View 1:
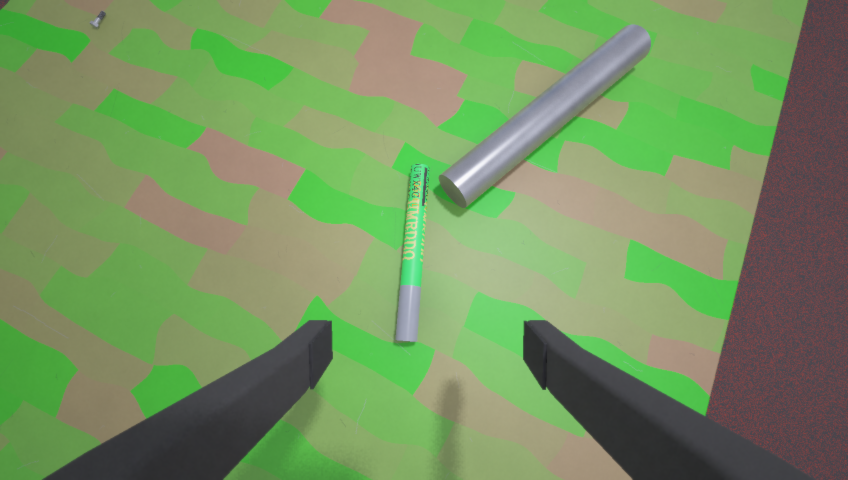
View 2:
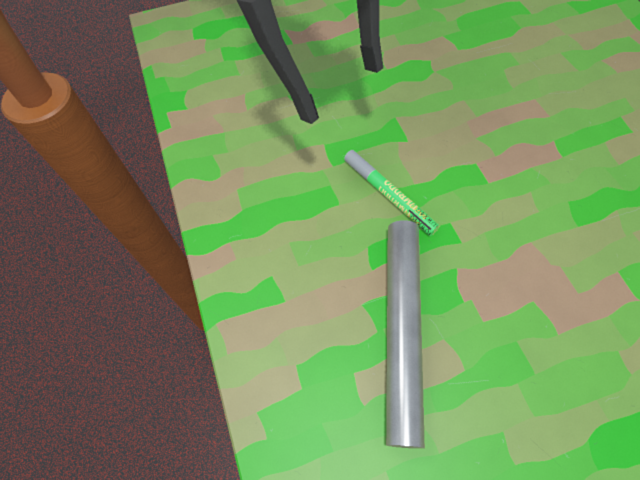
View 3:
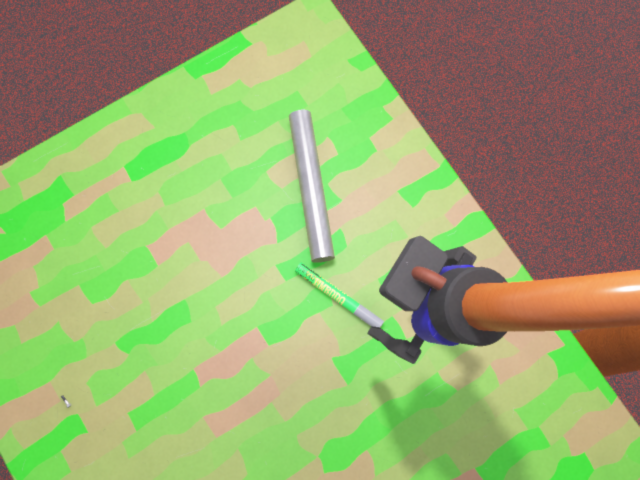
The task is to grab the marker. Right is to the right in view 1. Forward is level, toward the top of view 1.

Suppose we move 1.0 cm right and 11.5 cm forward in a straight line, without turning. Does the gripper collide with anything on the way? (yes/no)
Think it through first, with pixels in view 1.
Path of the gripper's tip: (427, 339) to (447, 105)
Height above the table: 12.3 cm to 12.3 cm
Nothing is in the way.
Answer: no
